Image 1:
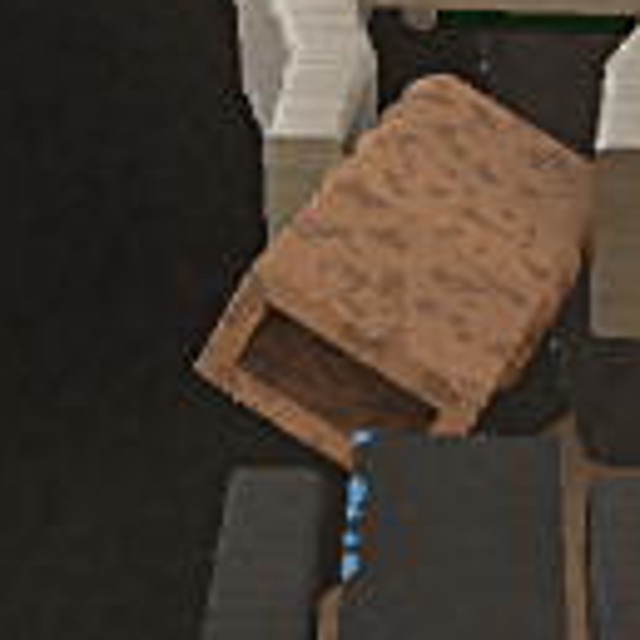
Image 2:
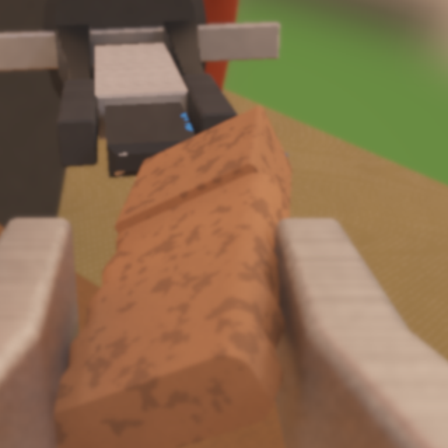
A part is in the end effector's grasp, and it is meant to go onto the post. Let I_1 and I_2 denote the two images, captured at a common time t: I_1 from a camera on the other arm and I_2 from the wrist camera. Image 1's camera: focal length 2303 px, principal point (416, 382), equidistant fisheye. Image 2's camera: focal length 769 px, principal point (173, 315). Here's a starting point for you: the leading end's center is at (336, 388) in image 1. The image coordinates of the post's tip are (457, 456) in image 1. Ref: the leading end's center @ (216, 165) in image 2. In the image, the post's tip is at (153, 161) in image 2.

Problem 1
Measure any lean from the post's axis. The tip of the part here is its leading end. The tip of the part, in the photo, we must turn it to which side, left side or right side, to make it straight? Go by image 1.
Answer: right

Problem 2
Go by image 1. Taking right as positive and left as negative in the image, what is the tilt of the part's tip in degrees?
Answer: -14°

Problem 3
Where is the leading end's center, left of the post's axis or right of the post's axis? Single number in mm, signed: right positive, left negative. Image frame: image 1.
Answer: -10.6

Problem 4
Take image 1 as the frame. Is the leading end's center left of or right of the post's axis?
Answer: left

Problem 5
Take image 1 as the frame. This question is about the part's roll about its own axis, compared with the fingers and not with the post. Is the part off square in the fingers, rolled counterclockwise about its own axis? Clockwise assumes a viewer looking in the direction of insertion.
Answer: yes

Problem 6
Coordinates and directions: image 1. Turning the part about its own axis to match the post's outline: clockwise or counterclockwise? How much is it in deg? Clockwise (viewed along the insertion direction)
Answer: clockwise, 27°

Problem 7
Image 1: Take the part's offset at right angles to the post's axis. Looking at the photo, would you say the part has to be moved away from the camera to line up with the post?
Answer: Yes

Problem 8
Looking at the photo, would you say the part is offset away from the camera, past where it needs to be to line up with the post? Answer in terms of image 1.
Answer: No

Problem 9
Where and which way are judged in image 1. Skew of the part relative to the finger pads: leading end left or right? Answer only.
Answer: left

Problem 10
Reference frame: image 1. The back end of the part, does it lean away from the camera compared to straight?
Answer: Yes

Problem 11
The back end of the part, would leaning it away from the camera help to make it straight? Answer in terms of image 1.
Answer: No
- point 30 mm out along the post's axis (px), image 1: (460, 288)
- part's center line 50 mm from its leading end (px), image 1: (473, 201)
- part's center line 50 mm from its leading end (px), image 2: (175, 329)
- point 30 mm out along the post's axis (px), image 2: (166, 219)
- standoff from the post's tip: 8.7 mm
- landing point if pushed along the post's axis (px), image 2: (210, 151)
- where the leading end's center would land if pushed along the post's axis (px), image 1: (330, 441)
